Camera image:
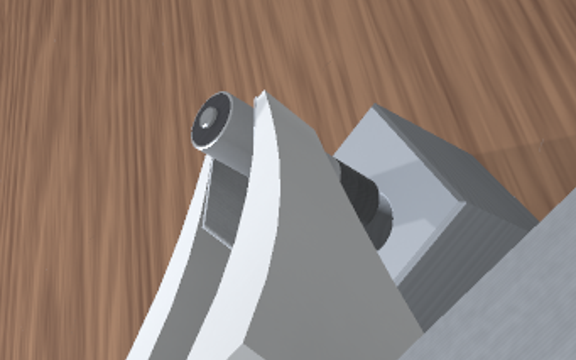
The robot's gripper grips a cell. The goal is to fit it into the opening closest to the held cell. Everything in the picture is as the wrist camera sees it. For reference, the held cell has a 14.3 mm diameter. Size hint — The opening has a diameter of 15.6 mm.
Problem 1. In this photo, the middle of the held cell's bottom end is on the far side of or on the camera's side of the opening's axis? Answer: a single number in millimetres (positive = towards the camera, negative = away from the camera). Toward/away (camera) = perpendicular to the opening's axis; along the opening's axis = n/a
-3
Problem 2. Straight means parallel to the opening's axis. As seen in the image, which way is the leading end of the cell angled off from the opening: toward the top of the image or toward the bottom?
bottom
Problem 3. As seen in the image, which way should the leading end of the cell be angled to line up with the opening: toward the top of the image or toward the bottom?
top
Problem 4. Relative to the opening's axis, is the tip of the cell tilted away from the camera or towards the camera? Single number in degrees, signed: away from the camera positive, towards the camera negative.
-6
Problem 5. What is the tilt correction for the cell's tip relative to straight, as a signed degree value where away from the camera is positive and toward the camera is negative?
+6°
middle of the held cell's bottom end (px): [358, 205]
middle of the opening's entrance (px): [366, 222]
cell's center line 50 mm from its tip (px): [210, 119]
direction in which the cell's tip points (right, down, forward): [0.73, 0.51, 0.45]
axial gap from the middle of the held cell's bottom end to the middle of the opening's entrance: 1 mm
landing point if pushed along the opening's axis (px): [361, 206]
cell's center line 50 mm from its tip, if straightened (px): [212, 145]
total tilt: 8°
